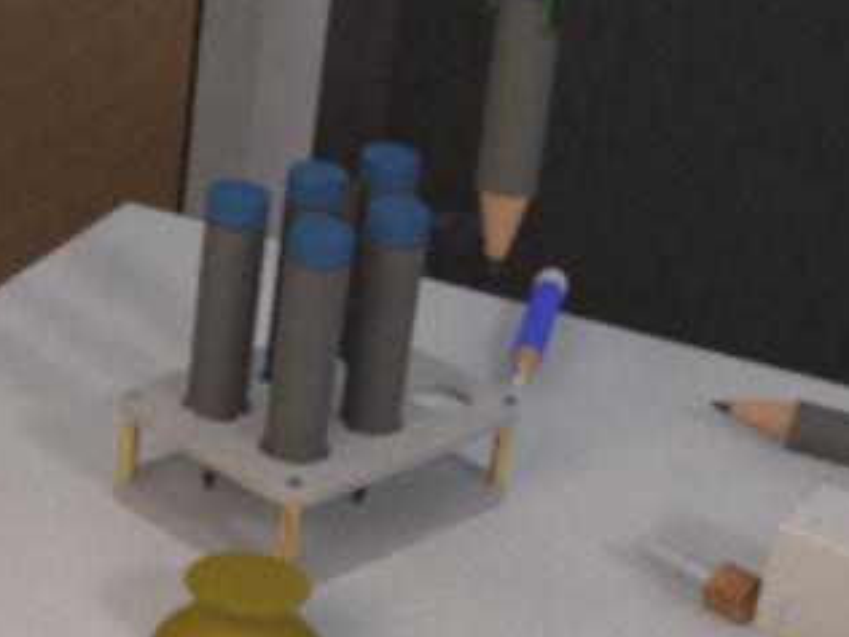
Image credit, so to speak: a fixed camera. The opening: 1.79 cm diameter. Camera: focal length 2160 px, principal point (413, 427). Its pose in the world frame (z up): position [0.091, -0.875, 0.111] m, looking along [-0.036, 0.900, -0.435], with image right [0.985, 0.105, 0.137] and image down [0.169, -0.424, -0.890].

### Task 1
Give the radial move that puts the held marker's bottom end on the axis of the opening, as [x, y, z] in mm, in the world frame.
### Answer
[-9.7, -1.1, 0.0]
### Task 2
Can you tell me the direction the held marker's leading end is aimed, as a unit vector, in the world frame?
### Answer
[0.02, -0.01, -1.00]
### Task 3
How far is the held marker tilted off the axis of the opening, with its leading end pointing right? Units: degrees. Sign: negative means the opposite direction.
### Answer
1
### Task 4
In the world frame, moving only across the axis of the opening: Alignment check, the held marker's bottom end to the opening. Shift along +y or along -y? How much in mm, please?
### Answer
-y, 1.1 mm
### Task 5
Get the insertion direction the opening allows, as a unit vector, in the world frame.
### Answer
[0.00, 0.00, -1.00]
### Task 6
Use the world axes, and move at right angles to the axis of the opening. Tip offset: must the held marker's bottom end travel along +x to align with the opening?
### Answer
no
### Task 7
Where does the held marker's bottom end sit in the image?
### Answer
(492, 276)
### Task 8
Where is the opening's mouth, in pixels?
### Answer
(439, 394)
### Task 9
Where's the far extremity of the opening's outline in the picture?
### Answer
(441, 382)
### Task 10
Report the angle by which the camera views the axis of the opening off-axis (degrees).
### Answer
65°
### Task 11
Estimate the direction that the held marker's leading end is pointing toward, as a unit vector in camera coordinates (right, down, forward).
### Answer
[-0.12, 0.90, 0.43]
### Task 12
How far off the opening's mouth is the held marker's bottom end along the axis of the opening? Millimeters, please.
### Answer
38.9 mm
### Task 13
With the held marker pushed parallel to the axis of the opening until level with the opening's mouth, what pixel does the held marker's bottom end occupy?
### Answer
(472, 398)
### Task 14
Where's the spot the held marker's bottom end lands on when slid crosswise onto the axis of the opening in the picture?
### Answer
(458, 272)
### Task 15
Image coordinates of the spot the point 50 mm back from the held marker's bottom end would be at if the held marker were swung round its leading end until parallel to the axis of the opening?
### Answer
(520, 109)
